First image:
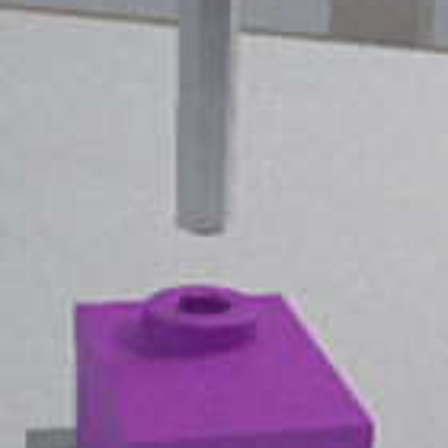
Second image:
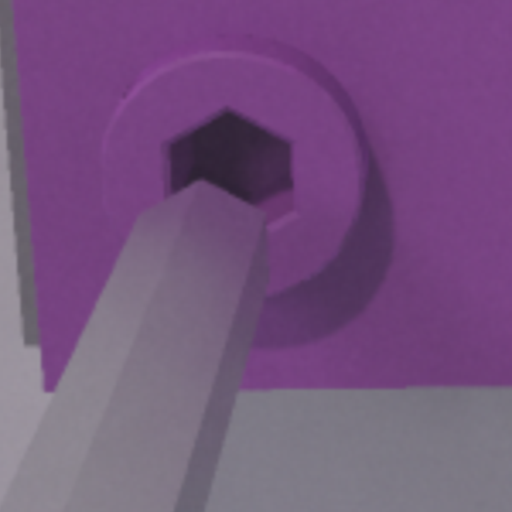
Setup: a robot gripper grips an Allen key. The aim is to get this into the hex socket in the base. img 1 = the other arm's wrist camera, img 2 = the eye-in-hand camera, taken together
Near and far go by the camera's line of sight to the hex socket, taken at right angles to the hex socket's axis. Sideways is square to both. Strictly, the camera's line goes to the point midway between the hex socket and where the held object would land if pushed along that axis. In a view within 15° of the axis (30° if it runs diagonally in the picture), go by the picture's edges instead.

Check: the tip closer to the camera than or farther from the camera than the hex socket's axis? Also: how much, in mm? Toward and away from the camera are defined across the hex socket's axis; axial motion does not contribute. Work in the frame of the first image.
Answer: 0 mm
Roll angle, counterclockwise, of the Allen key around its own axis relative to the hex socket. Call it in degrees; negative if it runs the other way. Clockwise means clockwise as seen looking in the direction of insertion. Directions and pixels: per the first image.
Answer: 0
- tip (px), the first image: [204, 227]
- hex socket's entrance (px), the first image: [201, 304]
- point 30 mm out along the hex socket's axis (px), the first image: [205, 128]
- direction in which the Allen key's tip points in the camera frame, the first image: [-0.07, 0.91, 0.42]
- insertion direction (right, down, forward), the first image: [-0.07, 0.91, 0.42]
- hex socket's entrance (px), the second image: [230, 180]
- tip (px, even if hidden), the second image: [206, 244]
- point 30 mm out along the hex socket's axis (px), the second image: [168, 346]
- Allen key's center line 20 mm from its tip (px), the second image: [159, 368]
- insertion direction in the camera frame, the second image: [-0.02, -0.29, 0.96]
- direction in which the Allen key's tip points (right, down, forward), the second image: [-0.02, -0.29, 0.96]
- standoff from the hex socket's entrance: 13 mm
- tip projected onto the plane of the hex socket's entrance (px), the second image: [230, 178]
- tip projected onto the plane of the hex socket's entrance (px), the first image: [202, 304]
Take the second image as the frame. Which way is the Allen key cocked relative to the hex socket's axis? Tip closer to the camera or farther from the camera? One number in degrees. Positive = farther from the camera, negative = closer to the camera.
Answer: 0
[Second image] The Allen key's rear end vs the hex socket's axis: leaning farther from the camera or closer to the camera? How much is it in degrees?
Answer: 0°
